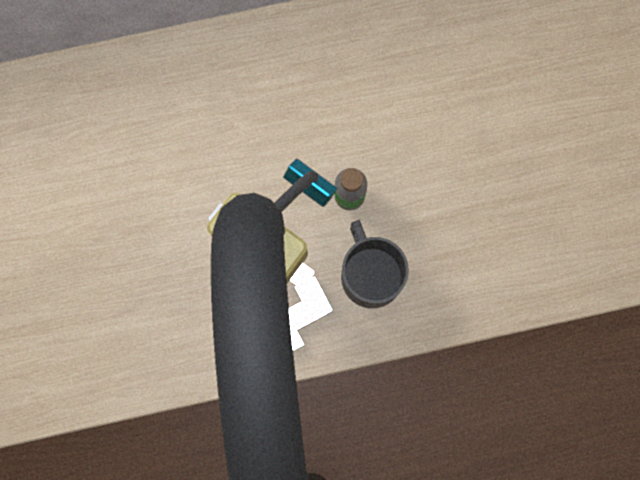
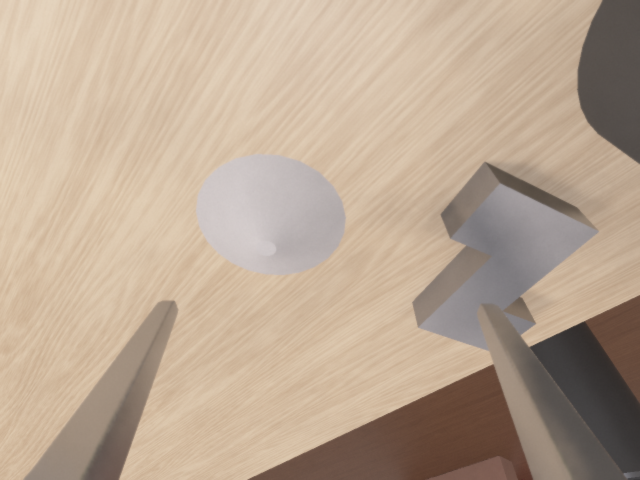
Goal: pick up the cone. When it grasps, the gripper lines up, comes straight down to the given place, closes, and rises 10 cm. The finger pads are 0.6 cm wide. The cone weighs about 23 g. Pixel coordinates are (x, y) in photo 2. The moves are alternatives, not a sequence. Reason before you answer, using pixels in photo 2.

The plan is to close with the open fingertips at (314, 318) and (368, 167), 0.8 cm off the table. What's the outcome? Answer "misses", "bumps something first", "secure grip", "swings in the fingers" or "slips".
Way in: clear.
Between the pads: nothing. They close 0.5 cm short of it.
Answer: misses

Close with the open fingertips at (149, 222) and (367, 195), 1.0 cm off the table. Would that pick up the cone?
Way in: clear.
The fingers overlap it by 0.4 cm from their tips.
They meet a corner or a slope.
That's too steep for friction to hold.
Answer: No.
